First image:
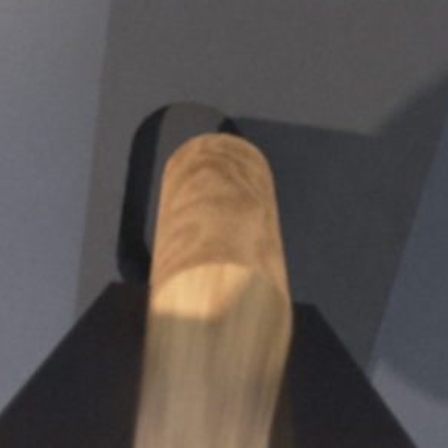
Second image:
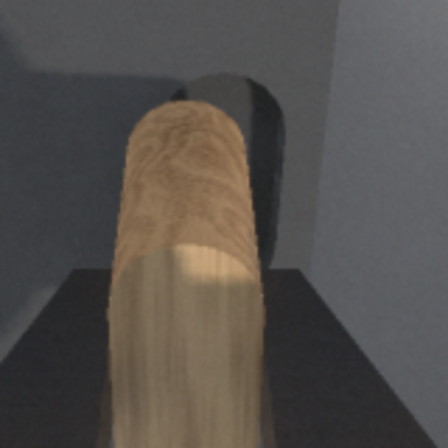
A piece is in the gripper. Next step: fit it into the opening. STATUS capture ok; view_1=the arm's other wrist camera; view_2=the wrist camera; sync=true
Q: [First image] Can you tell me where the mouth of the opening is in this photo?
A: (179, 209)
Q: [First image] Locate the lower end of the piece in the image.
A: (208, 238)
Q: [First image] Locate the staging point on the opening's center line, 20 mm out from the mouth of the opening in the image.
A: (175, 271)
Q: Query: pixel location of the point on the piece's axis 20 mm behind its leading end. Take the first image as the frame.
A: (209, 308)
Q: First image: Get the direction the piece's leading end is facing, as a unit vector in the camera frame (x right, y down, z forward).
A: [0.00, -0.52, 0.85]
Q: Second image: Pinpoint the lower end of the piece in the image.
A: (186, 215)
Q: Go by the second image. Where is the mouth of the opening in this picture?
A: (219, 191)
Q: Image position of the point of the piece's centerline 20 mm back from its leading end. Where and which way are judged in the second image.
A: (186, 292)
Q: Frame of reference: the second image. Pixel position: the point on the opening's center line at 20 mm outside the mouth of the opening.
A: (223, 260)
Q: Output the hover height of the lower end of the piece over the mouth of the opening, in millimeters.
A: 8.2
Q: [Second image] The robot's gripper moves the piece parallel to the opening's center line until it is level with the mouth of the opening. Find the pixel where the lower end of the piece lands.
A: (186, 189)
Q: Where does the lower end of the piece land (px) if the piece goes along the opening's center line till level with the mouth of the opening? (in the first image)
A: (208, 215)
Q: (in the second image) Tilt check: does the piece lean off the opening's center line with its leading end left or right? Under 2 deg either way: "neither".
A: neither
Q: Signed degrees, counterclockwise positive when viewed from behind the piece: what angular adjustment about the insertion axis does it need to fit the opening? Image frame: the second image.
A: -2
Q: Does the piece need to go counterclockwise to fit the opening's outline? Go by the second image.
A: No
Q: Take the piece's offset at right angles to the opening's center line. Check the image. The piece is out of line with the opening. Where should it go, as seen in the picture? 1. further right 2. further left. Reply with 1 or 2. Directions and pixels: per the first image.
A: 2
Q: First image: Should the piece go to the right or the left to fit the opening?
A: It should go to the left.
